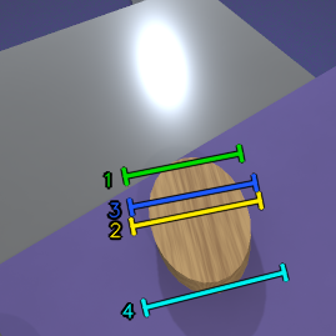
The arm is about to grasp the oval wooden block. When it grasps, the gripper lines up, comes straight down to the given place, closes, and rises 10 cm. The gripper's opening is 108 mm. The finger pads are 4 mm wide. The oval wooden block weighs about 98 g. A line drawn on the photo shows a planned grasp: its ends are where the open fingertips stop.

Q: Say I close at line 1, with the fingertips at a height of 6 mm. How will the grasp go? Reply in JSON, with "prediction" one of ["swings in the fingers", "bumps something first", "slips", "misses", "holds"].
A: {"prediction": "misses"}
